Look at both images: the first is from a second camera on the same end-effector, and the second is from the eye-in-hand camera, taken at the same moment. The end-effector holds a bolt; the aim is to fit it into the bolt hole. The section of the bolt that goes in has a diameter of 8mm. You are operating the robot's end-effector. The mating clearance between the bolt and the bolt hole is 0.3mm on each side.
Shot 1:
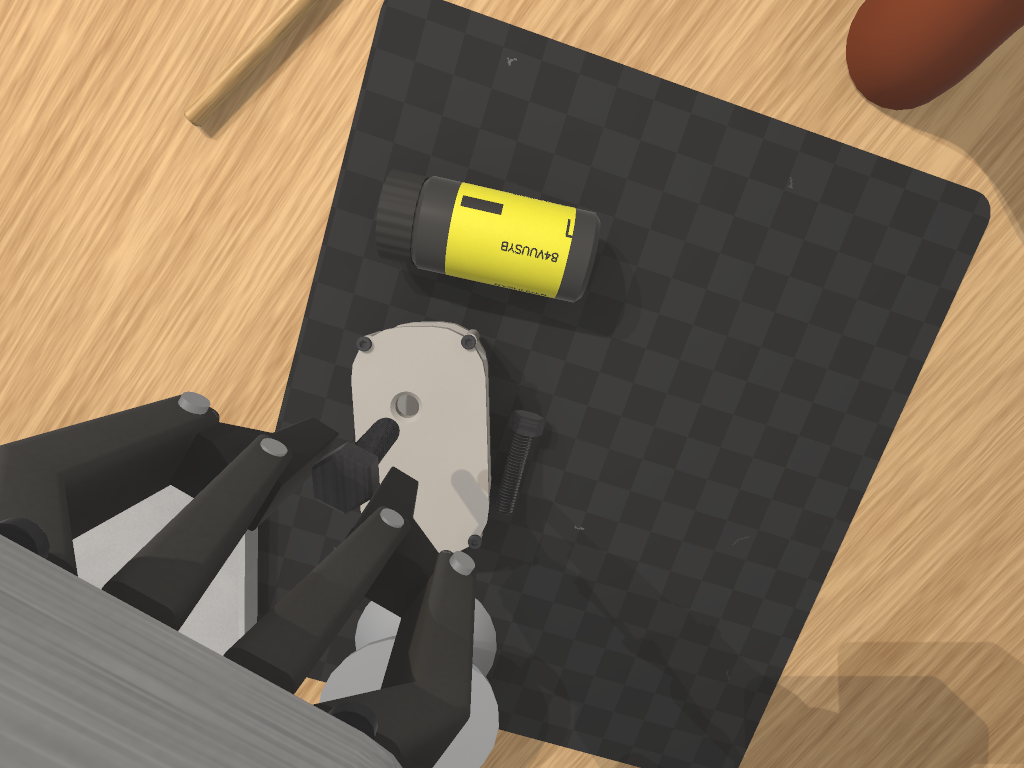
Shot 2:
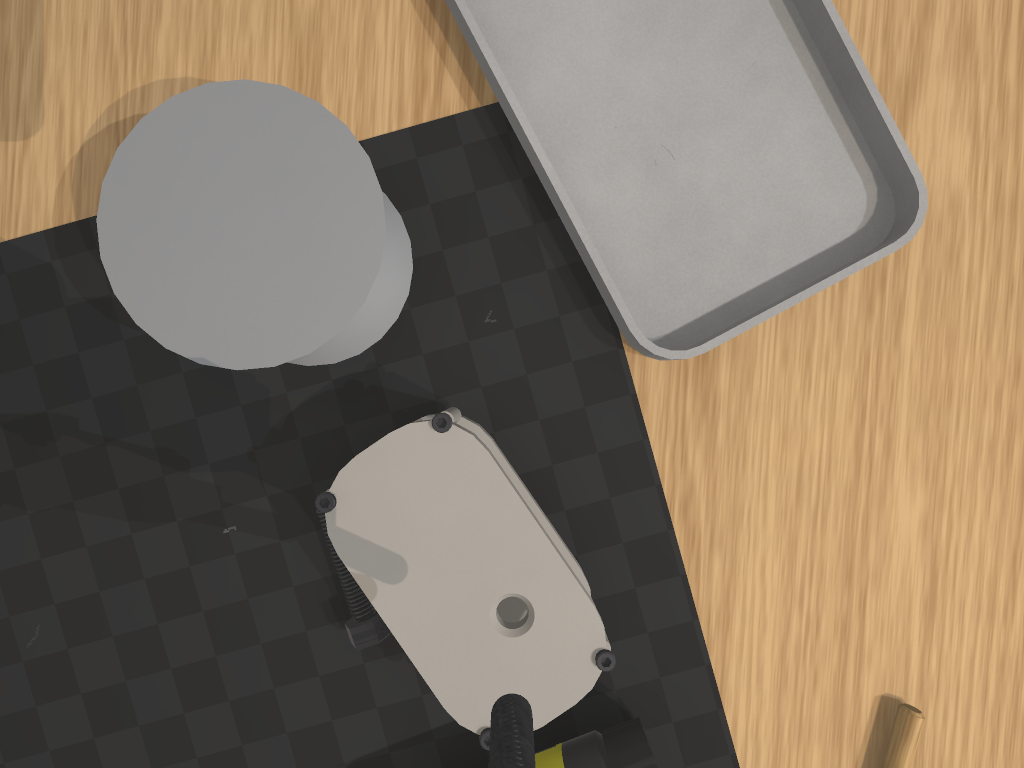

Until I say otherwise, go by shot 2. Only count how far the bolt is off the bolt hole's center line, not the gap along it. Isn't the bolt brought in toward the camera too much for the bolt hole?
No

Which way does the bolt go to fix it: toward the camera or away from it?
Toward the camera, 2.0 mm.
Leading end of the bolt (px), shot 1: (386, 430)
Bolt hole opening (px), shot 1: (406, 407)
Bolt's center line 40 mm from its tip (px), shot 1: (344, 479)
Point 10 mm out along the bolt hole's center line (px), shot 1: (400, 414)
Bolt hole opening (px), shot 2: (512, 615)
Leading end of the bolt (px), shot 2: (511, 712)
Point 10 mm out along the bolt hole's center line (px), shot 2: (512, 634)
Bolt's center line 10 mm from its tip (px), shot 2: (511, 749)
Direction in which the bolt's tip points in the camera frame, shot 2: [0.00, -0.02, 1.00]
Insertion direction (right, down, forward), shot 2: [0.00, -0.02, 1.00]
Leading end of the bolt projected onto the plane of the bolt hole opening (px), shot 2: (511, 622)
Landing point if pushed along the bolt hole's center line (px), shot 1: (409, 403)

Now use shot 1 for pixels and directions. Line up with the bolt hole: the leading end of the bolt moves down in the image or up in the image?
Down

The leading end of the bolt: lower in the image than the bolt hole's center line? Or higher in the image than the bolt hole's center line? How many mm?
Higher, 1.6 mm

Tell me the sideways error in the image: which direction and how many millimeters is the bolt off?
Right, 1.2 mm

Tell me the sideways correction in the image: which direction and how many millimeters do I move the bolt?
Left, 1.2 mm
